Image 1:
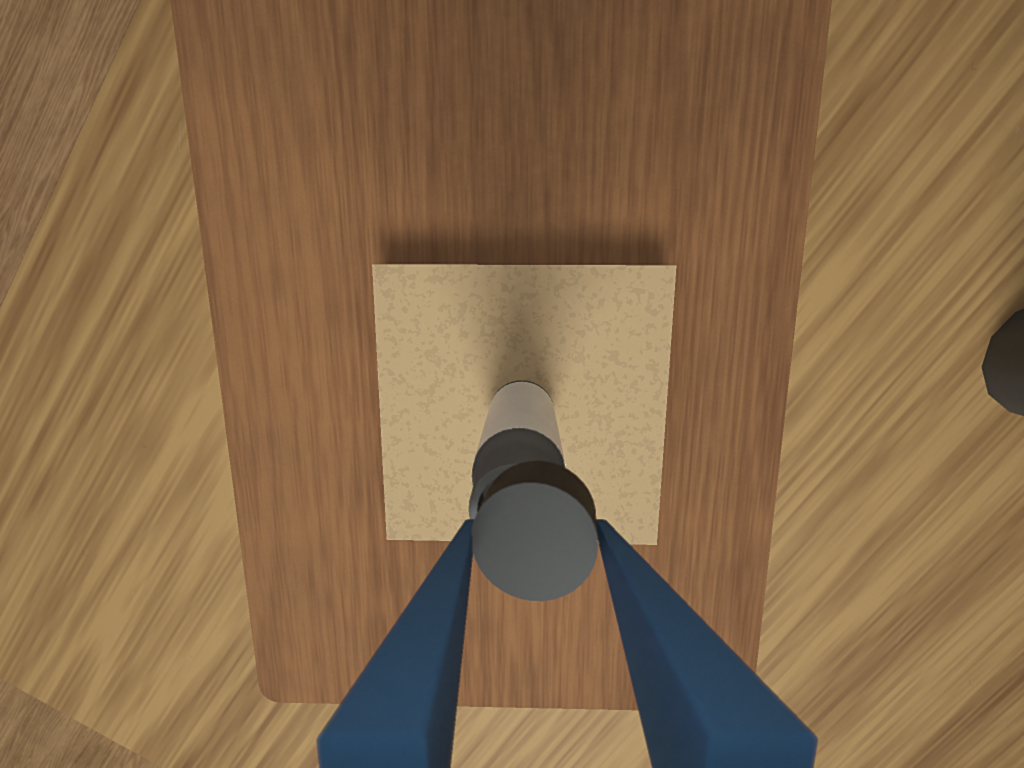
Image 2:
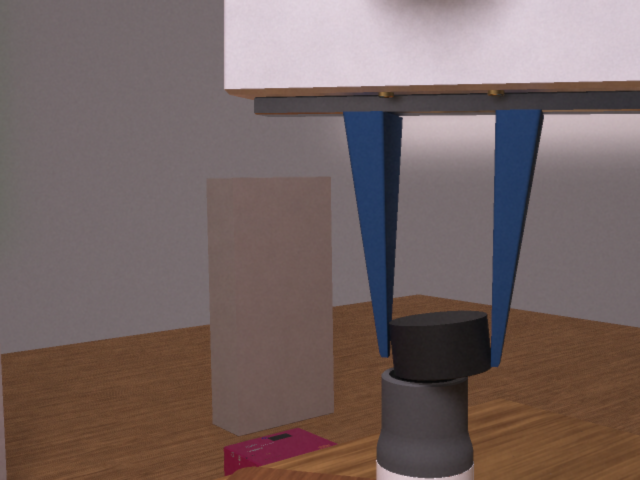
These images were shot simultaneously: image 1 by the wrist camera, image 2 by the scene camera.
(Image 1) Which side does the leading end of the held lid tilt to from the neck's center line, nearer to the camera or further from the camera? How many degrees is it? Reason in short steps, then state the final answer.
Leading end at (539, 514)
10 mm back along its center line: (536, 529)
If it were straight, that would be at (539, 531)
The difference has a component of 1.0 px nearer to the camera
At about 3.36 px/mm, that's 1.0 / 3.36 = 0.3 mm
Its back end leans asin(0.3 / 10) = 2° that way, so its leading end points further from the camera
Final answer: Further, 2°

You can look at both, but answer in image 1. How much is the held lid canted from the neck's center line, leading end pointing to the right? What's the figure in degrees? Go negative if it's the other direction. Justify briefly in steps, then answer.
Leading end at (539, 514)
10 mm back along its center line: (536, 529)
If it were straight, that would be at (539, 531)
The difference has a component of 3.9 px to the left
At about 3.67 px/mm, that's 3.9 / 3.67 = 1.1 mm
Its back end leans asin(1.1 / 10) = 6° that way, so its leading end points to the right
Final answer: 6

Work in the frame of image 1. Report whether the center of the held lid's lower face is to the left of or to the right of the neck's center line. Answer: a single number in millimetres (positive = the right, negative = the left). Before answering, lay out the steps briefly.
Leading end at (539, 514), neck at (517, 510)
Gap along the axis ≈ 1.9 mm
Pushed straight on, it lands at (538, 511)
Its miss has a component of 21.6 px to the right
Scale that way ≈ 3.38 px/mm
Offset = 21.6 / 3.38 = 6.4 mm
Final answer: 6.4

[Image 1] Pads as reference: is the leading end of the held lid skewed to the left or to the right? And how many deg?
Right, 8°
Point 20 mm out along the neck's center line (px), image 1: (515, 546)
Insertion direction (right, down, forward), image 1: [0.03, -0.21, 0.98]
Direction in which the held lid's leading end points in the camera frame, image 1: [0.14, -0.18, 0.97]
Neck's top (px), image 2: (424, 374)
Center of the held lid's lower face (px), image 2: (443, 369)
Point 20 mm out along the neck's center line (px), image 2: (423, 315)
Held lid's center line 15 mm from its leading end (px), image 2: (438, 325)
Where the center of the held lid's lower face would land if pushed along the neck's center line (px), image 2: (443, 375)
